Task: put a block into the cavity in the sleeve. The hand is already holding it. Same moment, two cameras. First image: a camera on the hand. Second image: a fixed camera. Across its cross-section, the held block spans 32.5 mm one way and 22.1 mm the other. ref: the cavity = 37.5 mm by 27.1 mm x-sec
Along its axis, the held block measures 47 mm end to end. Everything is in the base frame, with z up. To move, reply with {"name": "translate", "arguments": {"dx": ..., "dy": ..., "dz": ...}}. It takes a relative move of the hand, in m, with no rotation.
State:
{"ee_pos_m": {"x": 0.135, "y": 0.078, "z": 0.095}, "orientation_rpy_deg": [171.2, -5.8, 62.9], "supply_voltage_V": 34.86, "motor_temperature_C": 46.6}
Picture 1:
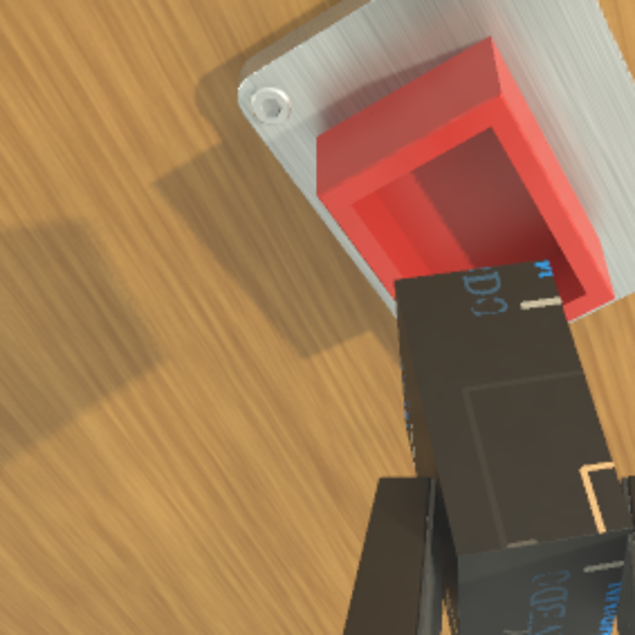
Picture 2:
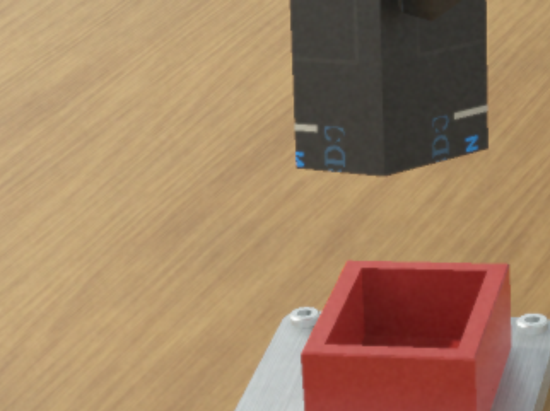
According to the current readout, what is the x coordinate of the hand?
0.135
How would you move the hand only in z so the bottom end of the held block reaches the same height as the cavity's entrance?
{"name": "translate", "arguments": {"dx": 0.000, "dy": 0.000, "dz": -0.036}}
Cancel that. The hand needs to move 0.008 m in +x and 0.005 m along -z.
{"name": "translate", "arguments": {"dx": 0.008, "dy": 0.000, "dz": -0.005}}
